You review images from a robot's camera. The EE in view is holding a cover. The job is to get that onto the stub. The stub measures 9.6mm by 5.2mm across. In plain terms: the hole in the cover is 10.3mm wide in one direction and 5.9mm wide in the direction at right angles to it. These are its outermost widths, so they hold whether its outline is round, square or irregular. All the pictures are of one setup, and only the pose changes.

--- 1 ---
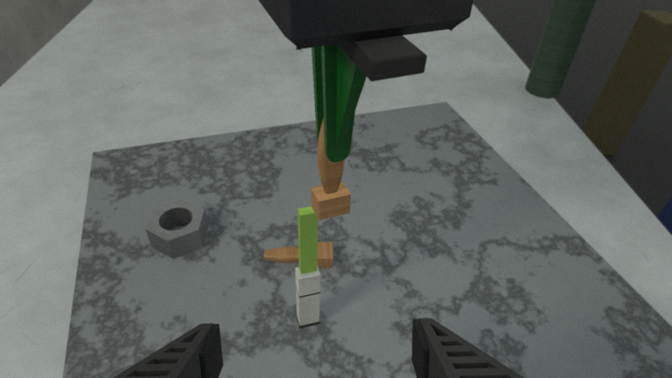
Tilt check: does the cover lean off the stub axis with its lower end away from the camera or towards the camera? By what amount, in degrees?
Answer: 6° towards

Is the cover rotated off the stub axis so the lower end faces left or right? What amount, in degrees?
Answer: 1° right

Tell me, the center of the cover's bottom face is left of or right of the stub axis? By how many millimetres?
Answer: 11.4 mm right

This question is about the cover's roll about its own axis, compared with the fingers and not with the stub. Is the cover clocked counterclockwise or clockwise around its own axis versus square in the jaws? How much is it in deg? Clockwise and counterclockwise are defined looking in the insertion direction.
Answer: 0°
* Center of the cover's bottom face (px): [330, 210]
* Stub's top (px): [307, 208]
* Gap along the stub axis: 6.0 mm

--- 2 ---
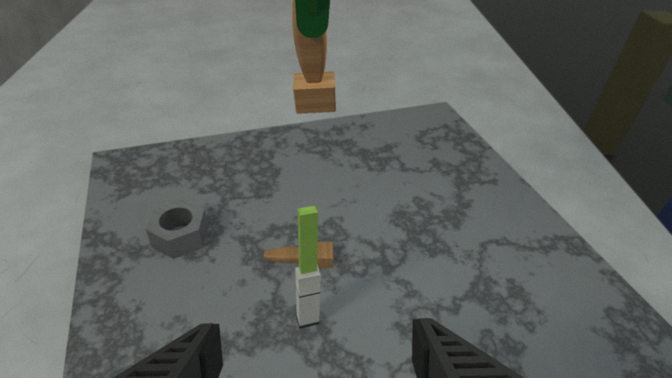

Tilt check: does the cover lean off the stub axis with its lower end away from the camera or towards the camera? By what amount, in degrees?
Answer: 4° away

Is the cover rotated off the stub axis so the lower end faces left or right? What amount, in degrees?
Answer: 5° right

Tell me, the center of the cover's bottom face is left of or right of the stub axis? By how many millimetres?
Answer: 3.4 mm right

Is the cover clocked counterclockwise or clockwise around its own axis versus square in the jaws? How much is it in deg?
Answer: 0°
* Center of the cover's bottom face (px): [316, 104]
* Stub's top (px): [307, 208]
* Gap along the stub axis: 62.8 mm

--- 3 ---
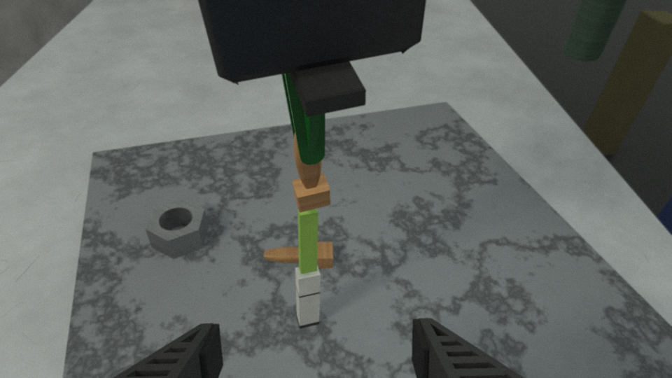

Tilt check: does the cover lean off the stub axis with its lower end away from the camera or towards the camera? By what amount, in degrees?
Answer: 7° away

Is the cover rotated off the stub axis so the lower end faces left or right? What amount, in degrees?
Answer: 4° right

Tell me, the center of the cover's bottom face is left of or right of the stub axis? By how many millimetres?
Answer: 2.3 mm right

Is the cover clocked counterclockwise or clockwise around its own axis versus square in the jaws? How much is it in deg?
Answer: 0°
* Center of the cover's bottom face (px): [312, 200]
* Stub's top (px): [307, 208]
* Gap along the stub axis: 5.4 mm

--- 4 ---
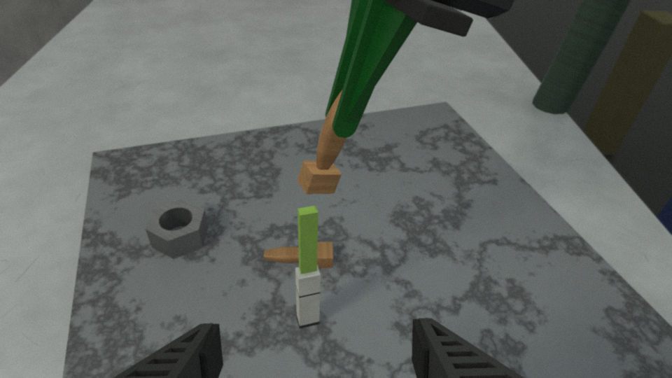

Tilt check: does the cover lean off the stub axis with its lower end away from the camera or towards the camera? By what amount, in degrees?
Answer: 9° towards

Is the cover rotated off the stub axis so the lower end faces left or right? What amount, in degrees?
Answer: 16° left

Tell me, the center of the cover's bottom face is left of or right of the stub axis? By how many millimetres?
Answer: 3.8 mm right

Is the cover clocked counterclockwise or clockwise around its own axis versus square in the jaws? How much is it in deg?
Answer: 10° counterclockwise
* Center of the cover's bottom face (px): [315, 187]
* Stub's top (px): [307, 208]
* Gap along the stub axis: 13.7 mm
